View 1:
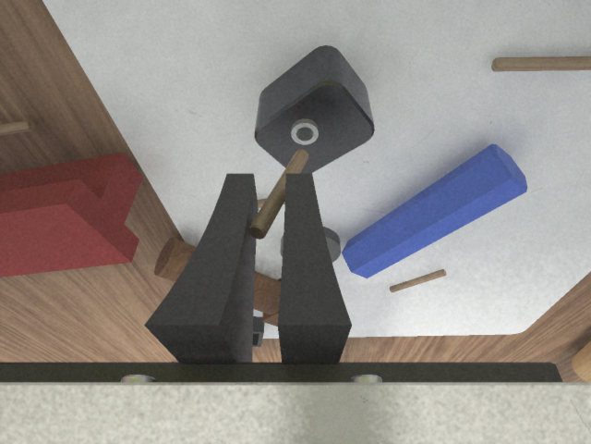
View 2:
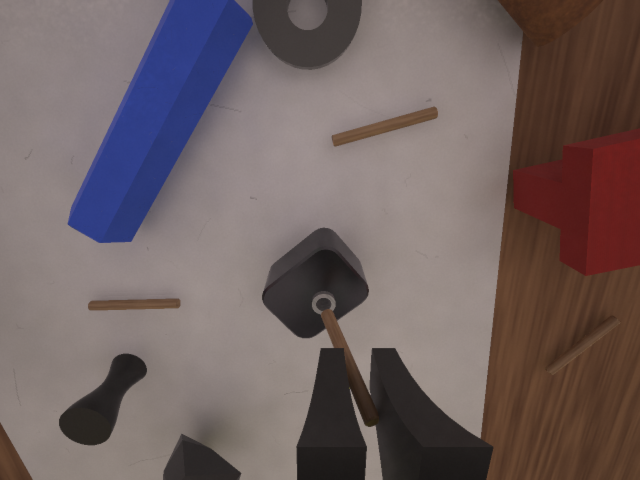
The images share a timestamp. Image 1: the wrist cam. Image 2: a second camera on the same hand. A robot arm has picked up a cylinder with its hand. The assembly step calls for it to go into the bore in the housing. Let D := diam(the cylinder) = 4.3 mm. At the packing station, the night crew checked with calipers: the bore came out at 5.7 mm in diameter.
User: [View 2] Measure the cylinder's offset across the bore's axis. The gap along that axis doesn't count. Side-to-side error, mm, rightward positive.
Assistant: 1 mm
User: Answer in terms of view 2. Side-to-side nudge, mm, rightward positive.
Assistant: -1 mm
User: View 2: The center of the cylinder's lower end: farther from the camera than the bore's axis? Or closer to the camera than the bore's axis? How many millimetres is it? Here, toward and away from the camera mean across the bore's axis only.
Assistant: 2 mm closer
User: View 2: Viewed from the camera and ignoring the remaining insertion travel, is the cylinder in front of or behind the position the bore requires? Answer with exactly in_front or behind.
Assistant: in_front
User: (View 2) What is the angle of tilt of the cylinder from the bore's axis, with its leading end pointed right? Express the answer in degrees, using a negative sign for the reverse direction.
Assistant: -15
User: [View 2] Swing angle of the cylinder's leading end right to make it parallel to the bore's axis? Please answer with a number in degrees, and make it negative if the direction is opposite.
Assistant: 15
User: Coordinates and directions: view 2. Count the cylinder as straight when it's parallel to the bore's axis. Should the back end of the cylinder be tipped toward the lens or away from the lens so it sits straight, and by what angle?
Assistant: Toward the lens, 14°
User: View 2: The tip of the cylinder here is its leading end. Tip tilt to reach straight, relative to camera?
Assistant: 14° away from the camera.
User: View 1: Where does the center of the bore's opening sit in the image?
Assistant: (304, 134)
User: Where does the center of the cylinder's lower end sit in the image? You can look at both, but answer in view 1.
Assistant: (302, 154)
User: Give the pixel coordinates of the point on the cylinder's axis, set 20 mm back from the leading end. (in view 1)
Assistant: (282, 188)
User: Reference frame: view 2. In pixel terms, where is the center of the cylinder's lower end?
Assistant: (326, 312)
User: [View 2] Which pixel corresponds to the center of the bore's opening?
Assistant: (323, 304)
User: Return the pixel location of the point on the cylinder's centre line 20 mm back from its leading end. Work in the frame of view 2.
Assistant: (346, 360)
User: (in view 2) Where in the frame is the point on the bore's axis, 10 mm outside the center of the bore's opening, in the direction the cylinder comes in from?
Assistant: (324, 319)
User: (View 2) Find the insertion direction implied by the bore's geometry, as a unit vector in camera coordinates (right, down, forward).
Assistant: [-0.01, -0.35, 0.94]
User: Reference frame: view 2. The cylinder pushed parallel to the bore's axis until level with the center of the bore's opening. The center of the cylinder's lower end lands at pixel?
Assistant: (325, 300)
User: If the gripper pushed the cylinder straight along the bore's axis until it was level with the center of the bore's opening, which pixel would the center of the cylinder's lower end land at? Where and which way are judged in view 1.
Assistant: (302, 138)
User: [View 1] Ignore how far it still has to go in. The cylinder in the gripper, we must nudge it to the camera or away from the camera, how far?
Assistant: To the camera, 2 mm.
